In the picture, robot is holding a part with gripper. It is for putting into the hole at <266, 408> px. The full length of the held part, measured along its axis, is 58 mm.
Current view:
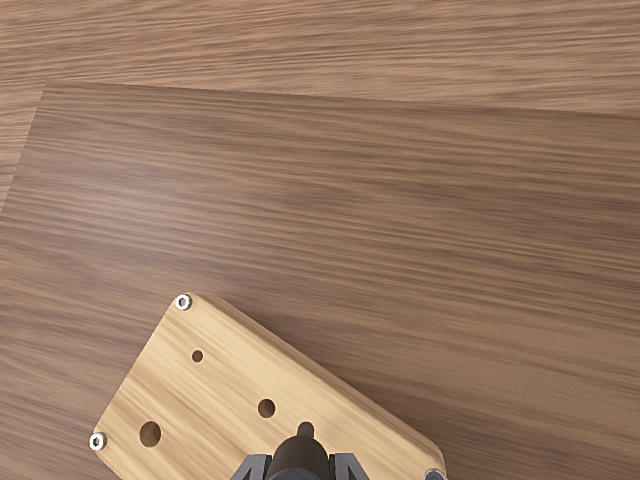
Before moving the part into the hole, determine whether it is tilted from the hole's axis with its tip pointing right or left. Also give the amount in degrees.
left, 13 deg
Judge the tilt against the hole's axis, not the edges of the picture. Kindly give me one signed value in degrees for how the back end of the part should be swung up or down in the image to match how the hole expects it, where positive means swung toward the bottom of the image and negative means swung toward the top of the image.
-3°
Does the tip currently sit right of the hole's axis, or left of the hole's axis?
right
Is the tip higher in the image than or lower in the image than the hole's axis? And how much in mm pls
lower, 5.2 mm
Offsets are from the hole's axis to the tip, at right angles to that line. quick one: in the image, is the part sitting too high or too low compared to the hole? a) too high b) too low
b
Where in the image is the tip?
(305, 430)
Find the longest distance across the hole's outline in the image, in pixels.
20 px
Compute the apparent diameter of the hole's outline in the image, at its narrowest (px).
17 px
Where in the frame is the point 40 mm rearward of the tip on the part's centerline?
(299, 474)
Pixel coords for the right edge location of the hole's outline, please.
(275, 408)
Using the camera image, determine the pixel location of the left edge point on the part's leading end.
(297, 430)
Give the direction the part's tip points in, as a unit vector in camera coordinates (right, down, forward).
[0.01, 0.17, 0.98]
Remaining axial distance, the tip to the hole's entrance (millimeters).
6.9 mm
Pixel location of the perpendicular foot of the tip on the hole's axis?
(259, 411)
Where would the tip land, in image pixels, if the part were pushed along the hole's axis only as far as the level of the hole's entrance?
(311, 425)
